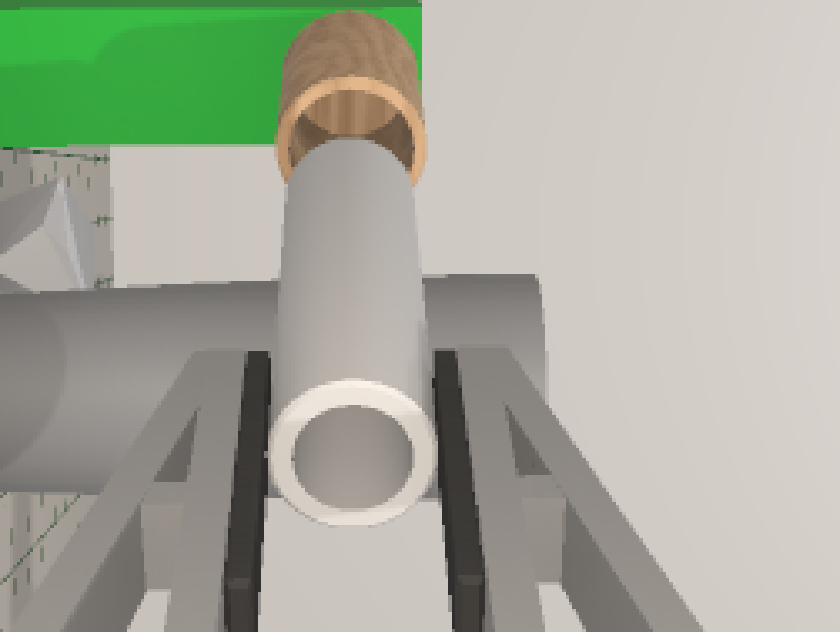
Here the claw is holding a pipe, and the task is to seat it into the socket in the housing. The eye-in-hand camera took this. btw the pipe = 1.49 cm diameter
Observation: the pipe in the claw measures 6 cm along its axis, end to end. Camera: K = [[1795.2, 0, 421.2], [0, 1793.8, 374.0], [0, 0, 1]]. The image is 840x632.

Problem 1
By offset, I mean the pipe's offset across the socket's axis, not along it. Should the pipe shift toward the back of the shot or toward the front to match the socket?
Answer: Toward the front
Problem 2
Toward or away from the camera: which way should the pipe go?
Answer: Toward the camera
